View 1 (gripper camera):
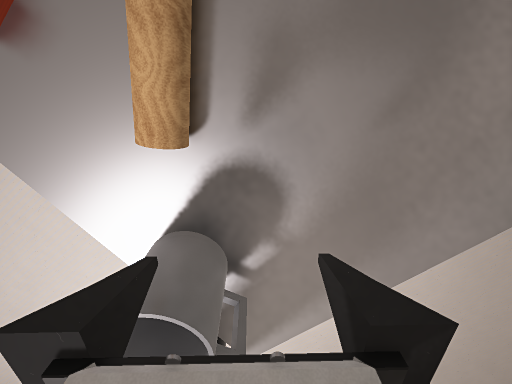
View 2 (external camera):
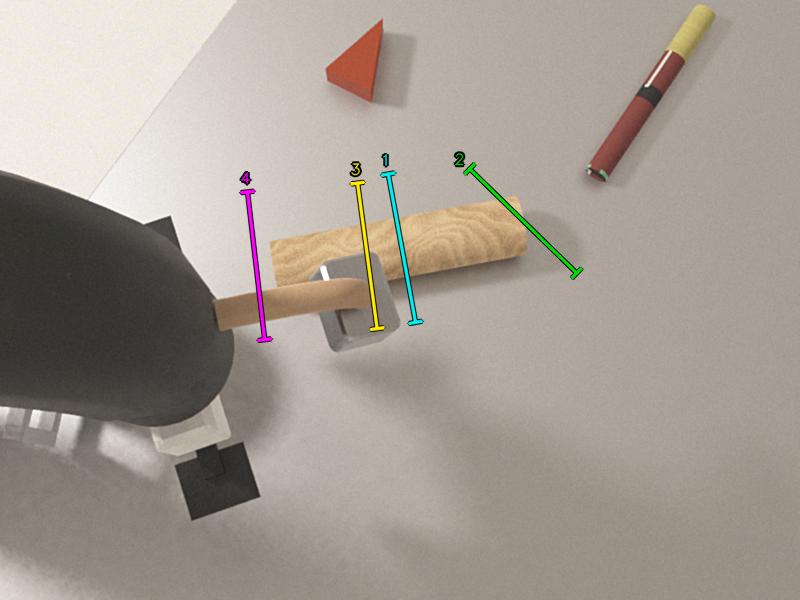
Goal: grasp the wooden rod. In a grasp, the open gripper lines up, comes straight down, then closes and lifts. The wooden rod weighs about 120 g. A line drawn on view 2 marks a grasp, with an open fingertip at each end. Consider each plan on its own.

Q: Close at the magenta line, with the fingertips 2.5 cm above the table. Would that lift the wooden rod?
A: No

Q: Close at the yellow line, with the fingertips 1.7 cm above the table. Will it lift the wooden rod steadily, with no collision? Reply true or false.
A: true
